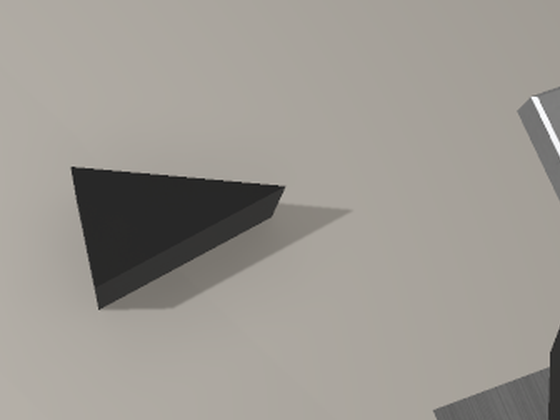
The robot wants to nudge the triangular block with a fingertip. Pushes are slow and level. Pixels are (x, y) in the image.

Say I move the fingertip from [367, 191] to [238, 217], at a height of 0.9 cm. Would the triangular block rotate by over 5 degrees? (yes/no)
no
